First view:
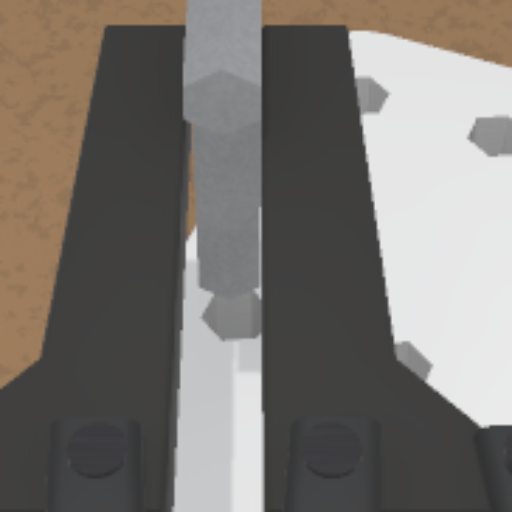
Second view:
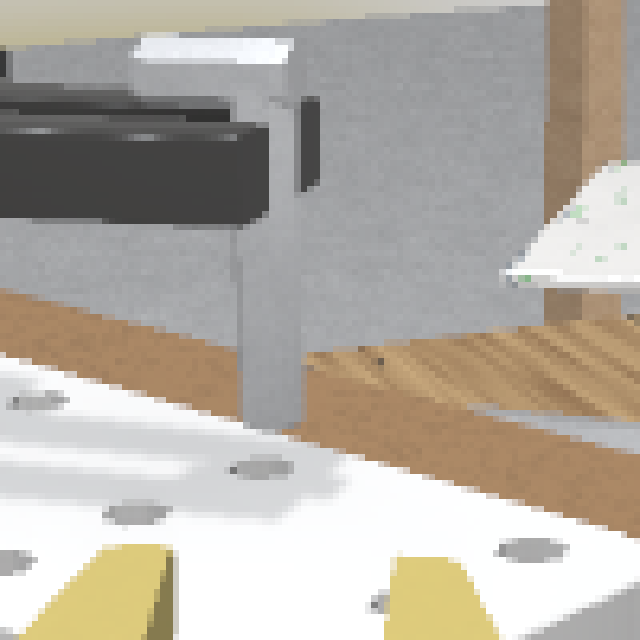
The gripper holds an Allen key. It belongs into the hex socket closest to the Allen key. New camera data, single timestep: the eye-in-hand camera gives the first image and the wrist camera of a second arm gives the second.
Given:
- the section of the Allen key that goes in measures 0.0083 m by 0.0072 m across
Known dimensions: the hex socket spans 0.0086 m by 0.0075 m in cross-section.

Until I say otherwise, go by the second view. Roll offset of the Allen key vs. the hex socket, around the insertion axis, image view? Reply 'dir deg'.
ccw 23
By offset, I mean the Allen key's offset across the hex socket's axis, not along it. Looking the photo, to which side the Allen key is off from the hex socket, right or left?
Right
